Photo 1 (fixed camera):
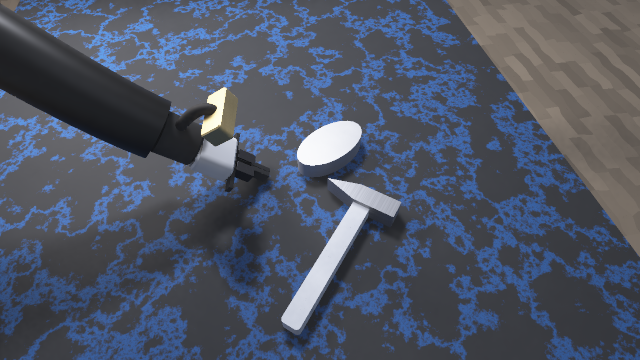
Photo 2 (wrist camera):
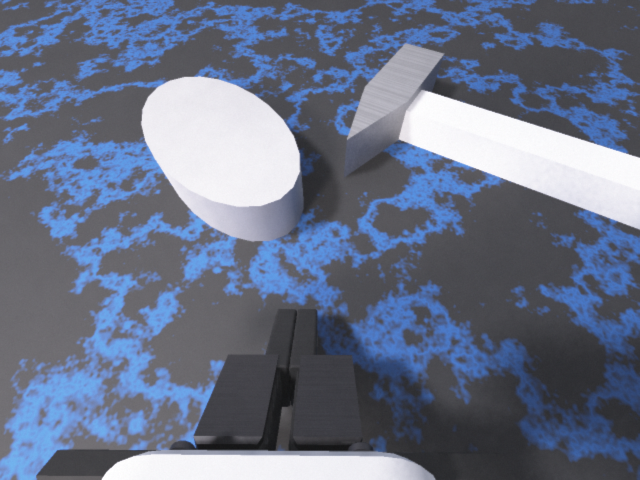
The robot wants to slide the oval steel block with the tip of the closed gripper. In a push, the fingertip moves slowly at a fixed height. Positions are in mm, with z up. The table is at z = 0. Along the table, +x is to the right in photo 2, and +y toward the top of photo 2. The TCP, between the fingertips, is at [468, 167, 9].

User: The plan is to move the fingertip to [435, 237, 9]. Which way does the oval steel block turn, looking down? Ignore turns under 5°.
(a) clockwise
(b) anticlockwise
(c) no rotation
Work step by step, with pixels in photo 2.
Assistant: The push goes from [297, 326] to [238, 188].
In photo 2, it goes mostly up.
The center of mass is at [223, 151]. Projected to the push's height, it's at [226, 158].
The push's line passes through the center of mass.
Pushing up, through the center of mass, slides it with almost no turn.
Answer: c
